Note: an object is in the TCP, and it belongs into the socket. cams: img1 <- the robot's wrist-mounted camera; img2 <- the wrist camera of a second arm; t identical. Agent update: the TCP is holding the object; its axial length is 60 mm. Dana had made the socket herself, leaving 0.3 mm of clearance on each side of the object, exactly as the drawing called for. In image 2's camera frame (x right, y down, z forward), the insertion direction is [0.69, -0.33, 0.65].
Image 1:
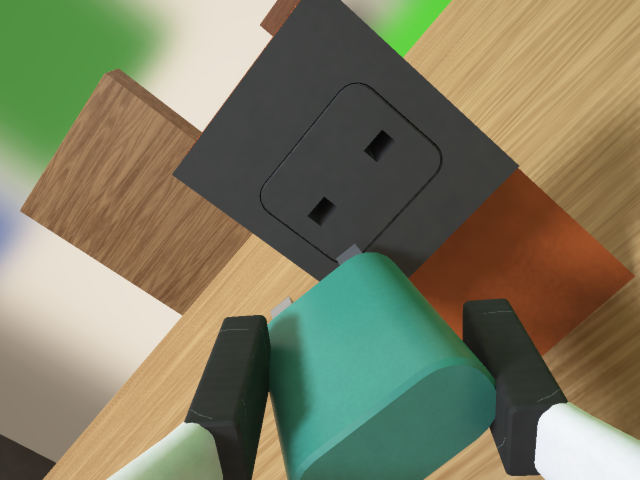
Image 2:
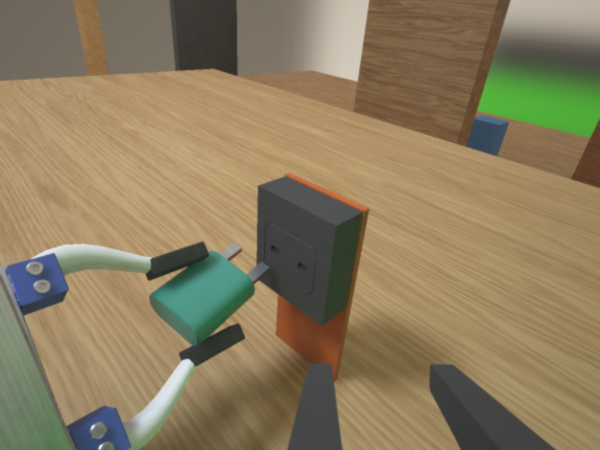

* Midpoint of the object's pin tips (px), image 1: (316, 281)
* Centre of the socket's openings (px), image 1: (350, 179)
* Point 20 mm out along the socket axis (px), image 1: (357, 205)
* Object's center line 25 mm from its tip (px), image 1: (340, 331)
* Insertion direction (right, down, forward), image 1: [-0.03, -0.39, 0.92]
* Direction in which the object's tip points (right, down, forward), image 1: [-0.22, -0.36, 0.91]
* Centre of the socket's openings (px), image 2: (288, 258)
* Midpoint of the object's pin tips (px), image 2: (251, 256)
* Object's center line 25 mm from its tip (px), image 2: (222, 280)
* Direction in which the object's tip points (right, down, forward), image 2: [0.59, -0.49, 0.64]
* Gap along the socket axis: 5.0 mm
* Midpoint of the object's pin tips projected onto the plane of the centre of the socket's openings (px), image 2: (258, 253)
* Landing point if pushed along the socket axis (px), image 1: (316, 273)

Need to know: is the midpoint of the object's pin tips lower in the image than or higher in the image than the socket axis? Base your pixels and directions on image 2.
Higher

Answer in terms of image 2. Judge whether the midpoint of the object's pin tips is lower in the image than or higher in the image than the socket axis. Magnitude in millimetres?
11.0 mm higher

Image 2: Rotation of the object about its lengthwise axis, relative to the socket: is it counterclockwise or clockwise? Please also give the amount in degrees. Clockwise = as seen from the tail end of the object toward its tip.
14° clockwise

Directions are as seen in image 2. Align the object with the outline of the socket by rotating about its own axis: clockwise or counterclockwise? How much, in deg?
14° counterclockwise

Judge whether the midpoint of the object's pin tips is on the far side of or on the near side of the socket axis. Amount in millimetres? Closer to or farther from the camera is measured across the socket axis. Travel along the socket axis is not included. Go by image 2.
25.3 mm to the far side

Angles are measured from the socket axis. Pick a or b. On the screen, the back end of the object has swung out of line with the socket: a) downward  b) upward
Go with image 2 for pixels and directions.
a

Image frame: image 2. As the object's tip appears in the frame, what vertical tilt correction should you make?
Tip tilted down

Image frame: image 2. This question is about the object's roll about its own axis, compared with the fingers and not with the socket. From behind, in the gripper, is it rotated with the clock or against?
against

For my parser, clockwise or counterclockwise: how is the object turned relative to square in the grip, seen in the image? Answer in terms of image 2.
counterclockwise

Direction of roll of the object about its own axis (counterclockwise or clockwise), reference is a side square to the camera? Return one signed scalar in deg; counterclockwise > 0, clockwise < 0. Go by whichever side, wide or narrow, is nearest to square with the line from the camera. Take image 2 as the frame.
26

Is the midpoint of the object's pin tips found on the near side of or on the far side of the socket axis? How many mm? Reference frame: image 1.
24.8 mm to the far side

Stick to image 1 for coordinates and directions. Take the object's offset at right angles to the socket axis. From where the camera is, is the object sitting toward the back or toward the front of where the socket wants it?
back
